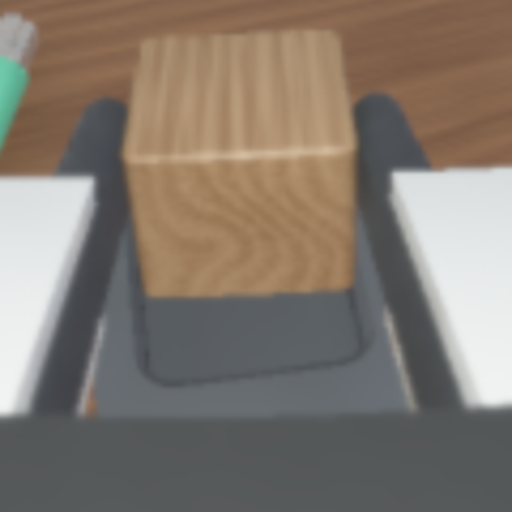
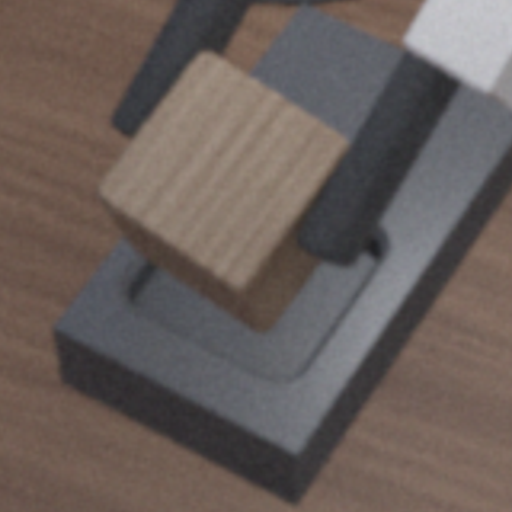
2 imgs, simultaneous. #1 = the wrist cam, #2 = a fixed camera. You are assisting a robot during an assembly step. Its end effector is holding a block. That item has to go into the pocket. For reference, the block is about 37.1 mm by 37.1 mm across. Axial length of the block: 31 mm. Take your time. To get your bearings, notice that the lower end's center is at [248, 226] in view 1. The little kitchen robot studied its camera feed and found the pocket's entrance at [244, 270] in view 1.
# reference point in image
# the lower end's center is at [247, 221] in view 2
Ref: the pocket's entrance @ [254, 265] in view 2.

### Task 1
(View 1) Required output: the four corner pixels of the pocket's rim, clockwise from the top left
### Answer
[131, 194], [329, 170], [369, 351], [147, 380]

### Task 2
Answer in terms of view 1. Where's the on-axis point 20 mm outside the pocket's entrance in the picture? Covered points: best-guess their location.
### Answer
[242, 219]

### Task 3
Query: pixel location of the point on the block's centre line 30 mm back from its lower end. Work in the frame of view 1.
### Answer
[239, 94]

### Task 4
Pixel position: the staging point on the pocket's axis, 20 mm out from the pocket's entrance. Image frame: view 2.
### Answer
[253, 211]

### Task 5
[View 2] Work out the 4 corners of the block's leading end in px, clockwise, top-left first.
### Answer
[231, 111], [366, 198], [264, 334], [130, 244]

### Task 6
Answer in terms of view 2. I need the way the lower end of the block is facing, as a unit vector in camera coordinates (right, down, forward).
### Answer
[0.15, 0.27, 0.95]

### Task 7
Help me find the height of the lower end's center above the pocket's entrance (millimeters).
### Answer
16.2 mm

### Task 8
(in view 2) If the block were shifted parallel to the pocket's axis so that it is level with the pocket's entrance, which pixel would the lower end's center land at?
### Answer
[248, 264]

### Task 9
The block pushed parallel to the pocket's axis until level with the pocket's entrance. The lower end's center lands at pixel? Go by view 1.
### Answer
[249, 268]

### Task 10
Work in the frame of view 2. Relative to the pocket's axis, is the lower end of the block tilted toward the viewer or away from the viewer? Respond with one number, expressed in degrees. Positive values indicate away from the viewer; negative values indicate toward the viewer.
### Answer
+15

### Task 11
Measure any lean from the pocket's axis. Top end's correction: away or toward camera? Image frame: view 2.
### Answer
away

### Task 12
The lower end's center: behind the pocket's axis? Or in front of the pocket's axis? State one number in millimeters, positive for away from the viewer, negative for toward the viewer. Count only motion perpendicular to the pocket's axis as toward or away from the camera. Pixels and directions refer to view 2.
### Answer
+0.2

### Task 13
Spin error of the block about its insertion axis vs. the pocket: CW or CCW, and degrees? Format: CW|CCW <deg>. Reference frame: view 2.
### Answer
CW 7

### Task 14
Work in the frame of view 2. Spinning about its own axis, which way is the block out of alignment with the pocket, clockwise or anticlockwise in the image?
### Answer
It's out clockwise.

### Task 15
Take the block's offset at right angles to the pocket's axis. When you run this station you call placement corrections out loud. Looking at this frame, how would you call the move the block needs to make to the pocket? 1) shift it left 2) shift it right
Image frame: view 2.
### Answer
2

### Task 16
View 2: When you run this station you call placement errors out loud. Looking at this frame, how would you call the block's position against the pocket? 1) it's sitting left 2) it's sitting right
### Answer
1

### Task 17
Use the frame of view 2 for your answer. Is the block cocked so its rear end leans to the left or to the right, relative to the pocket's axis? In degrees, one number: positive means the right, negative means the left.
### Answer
-9
